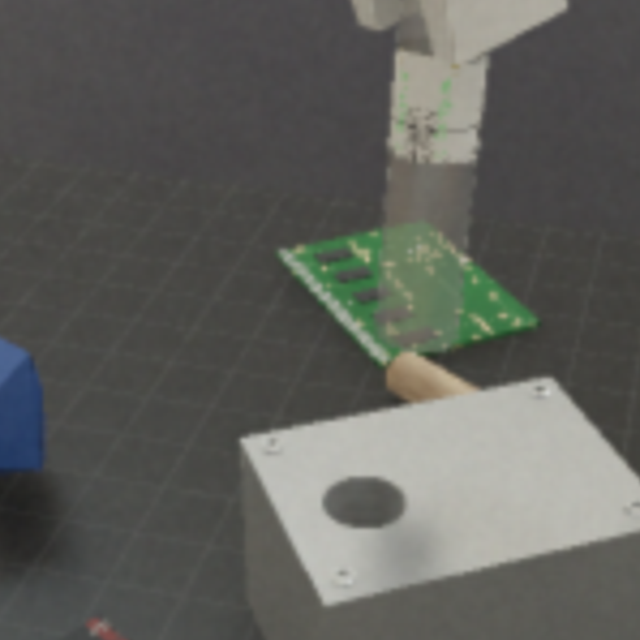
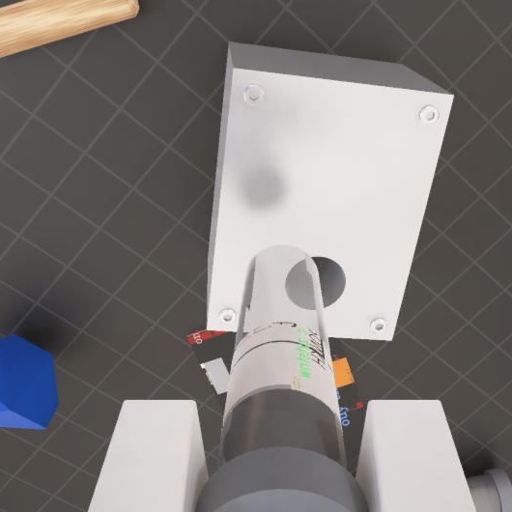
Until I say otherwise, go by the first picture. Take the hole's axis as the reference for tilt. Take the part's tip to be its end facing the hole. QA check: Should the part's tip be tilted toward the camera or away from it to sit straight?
The tip should be tilted 8° away from the camera.

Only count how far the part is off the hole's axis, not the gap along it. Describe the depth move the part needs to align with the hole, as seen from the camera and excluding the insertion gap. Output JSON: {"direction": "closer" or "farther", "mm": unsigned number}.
{"direction": "closer", "mm": 19.7}

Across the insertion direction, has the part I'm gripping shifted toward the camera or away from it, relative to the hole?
It has shifted away from the camera.

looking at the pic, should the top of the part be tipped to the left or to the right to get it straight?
left

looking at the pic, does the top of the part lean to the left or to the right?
right

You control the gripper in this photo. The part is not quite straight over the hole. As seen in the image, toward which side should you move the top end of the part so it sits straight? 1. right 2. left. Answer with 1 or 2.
2

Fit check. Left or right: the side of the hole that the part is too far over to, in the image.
Right
